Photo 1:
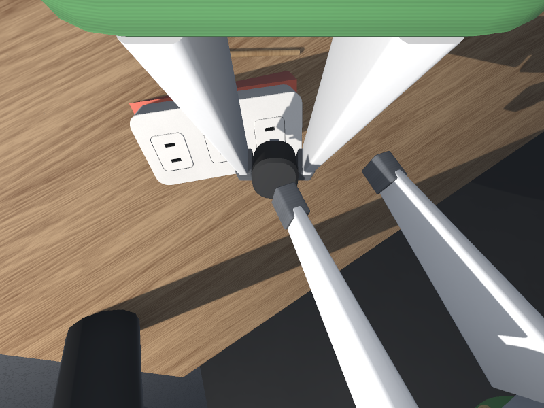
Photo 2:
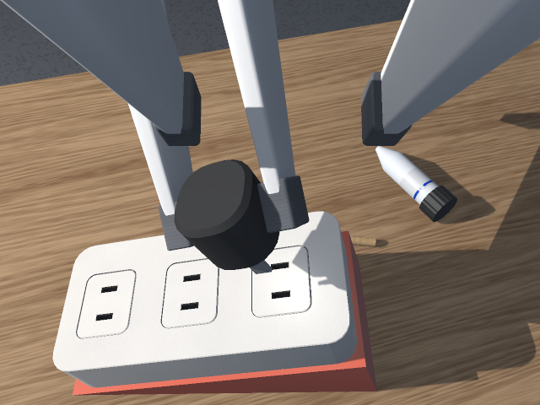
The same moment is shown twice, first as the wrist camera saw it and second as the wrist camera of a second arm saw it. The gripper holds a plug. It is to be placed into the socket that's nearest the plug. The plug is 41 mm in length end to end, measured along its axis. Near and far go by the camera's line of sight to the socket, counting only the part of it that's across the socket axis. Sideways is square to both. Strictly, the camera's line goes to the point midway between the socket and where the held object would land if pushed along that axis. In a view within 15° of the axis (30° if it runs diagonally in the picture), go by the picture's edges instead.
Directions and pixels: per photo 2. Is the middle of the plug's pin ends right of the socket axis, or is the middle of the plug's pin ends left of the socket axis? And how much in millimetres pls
left, 1.0 mm
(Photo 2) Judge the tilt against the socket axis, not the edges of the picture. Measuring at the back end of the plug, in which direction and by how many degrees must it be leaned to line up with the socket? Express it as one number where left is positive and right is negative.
-9°
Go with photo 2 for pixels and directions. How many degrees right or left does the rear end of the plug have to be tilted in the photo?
9° right.
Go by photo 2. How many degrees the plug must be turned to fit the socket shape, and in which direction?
5° counterclockwise
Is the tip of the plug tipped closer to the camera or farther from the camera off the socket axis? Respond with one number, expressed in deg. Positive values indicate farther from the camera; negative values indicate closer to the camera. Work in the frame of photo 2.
-4
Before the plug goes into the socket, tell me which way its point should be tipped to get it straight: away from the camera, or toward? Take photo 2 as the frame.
Away
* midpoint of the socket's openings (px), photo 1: [270, 136]
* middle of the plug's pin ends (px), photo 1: [274, 148]
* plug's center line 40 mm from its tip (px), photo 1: [275, 180]
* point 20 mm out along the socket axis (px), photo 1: [275, 148]
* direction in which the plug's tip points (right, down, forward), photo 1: [0.00, -0.66, 0.75]
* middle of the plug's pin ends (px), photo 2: [265, 256]
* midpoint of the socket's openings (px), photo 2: [280, 280]
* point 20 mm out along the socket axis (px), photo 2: [268, 255]
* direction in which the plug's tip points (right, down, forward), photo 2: [0.41, 0.54, 0.74]
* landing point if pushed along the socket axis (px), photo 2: [277, 280]
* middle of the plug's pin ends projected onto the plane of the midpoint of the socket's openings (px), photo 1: [269, 137]
